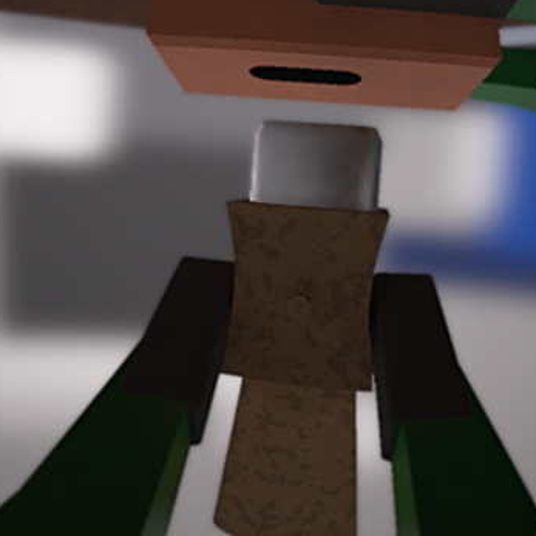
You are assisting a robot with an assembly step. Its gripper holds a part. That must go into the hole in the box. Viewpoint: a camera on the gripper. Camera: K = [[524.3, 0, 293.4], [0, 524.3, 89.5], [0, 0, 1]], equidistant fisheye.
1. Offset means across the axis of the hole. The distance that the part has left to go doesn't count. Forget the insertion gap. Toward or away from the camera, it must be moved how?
Away from the camera
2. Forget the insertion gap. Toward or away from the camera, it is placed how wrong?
Too much toward the camera
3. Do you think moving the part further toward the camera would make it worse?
Yes
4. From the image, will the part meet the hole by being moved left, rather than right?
Yes
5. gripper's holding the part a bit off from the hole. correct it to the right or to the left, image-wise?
to the left
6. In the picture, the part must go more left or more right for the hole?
More left
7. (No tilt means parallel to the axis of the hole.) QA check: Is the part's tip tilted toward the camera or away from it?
The tip is tilted 10° toward the camera.
